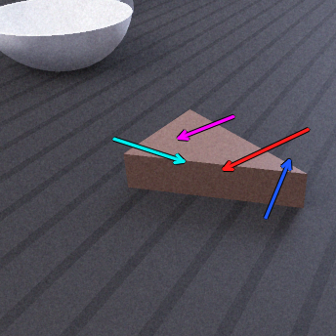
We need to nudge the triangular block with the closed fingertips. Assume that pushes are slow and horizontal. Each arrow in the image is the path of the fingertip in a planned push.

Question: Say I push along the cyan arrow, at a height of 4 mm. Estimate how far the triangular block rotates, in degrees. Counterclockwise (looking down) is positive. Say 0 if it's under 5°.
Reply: 0
